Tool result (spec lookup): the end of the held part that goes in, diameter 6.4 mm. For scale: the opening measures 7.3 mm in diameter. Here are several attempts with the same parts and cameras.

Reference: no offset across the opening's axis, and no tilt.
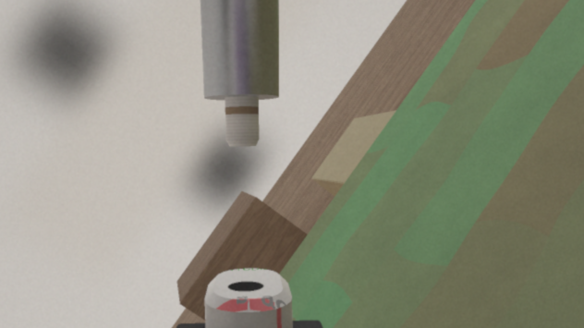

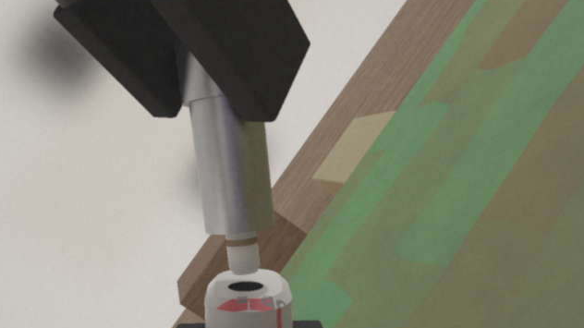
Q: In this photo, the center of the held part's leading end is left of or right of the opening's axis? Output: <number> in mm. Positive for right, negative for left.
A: 0
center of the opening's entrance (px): (245, 286)
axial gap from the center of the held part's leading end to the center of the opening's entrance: 2 mm

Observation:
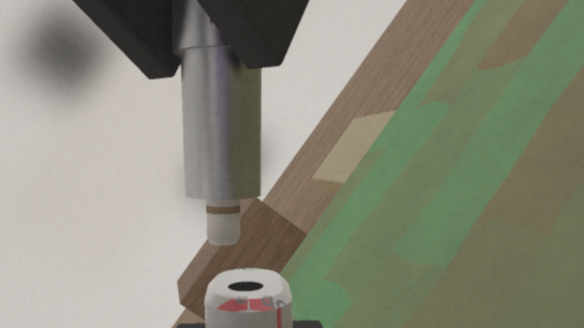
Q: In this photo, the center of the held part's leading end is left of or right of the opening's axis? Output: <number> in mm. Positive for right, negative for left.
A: -4
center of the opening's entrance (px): (245, 286)
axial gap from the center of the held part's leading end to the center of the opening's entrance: 10 mm

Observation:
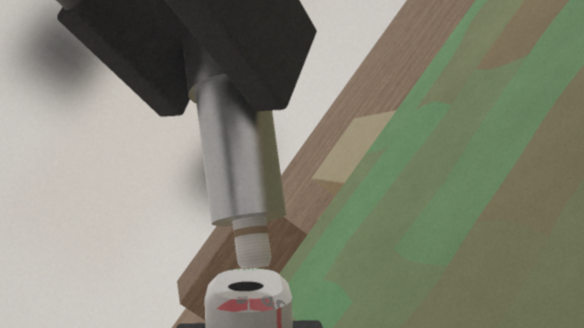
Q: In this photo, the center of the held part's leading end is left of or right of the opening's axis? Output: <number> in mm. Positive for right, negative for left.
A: 2
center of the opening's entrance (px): (245, 286)
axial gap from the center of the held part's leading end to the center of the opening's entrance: 6 mm

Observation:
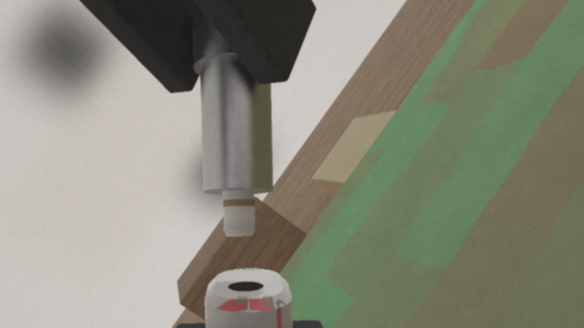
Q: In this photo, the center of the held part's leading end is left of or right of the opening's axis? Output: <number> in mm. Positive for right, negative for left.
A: -1
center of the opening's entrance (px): (245, 286)
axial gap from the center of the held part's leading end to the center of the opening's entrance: 10 mm

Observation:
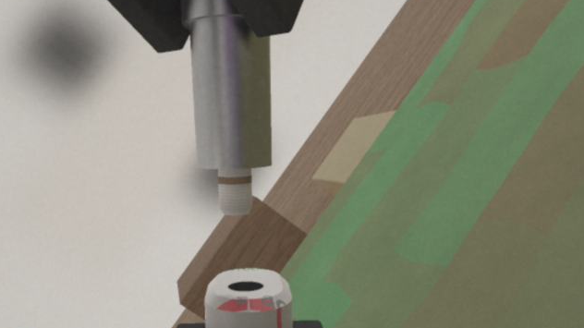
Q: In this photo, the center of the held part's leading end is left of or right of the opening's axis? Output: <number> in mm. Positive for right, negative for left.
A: -2
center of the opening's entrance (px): (245, 286)
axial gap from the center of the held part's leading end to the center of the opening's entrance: 15 mm

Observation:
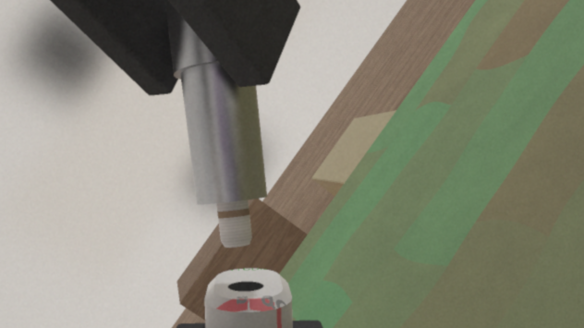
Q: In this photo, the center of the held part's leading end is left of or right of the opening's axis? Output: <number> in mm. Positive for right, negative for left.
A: -2
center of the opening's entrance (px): (245, 286)
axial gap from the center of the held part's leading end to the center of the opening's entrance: 8 mm
